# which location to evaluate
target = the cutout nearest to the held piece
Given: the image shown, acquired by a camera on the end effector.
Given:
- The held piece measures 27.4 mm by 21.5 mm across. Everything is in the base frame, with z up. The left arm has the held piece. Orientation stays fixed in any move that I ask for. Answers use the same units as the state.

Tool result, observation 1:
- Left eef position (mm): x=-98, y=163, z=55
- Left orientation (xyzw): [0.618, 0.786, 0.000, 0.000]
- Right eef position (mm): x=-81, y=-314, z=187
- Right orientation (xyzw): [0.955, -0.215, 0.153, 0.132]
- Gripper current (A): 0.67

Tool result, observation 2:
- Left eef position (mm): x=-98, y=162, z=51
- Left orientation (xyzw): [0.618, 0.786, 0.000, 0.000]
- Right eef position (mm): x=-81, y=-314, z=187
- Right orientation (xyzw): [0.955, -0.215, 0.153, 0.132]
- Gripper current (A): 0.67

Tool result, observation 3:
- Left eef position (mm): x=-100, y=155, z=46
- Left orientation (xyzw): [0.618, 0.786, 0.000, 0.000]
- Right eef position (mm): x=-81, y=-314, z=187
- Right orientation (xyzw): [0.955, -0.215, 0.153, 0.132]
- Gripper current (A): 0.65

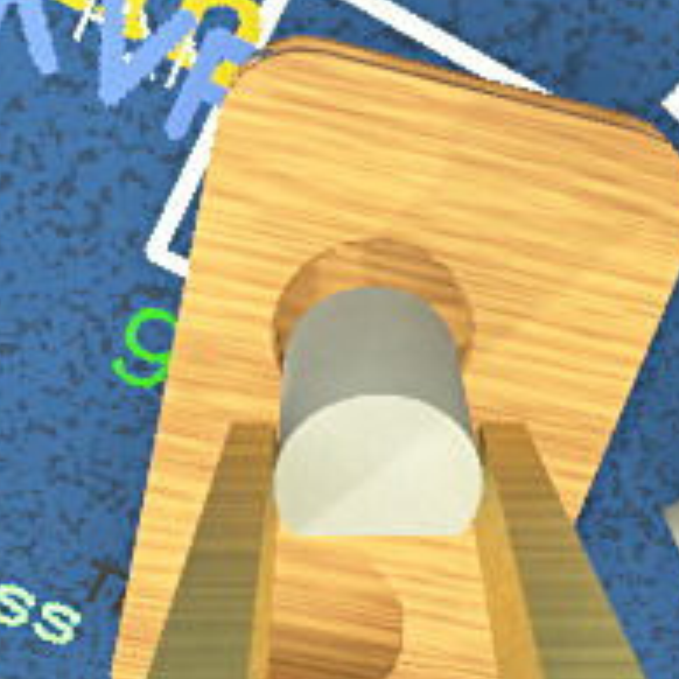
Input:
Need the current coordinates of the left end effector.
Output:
x=-100, y=155, z=46
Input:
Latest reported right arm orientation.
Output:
[0.955, -0.215, 0.153, 0.132]
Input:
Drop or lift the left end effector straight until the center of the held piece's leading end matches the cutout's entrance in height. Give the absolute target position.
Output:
x=-100, y=155, z=40
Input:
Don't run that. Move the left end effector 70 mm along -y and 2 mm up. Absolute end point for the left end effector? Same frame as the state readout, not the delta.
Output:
x=-100, y=85, z=48
